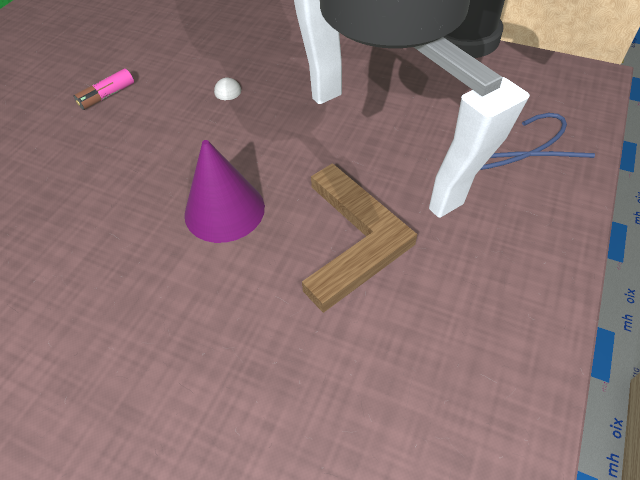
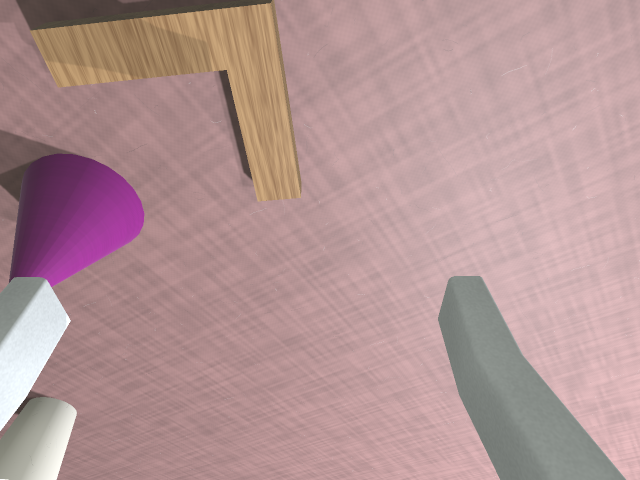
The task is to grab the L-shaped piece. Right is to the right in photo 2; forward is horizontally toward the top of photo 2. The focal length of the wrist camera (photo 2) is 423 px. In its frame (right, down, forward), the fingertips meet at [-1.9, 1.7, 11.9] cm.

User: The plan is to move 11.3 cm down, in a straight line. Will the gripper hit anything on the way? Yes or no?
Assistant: No

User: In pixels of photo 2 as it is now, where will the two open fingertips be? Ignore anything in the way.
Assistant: [169, 126] and [390, 125]

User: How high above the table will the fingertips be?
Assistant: 3.1 cm

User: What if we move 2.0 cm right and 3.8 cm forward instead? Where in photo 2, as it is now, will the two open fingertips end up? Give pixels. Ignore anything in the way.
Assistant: [80, 187] and [561, 186]

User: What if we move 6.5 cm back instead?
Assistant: [127, 417] and [410, 416]

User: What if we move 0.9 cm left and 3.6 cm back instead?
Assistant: [74, 373] and [395, 372]
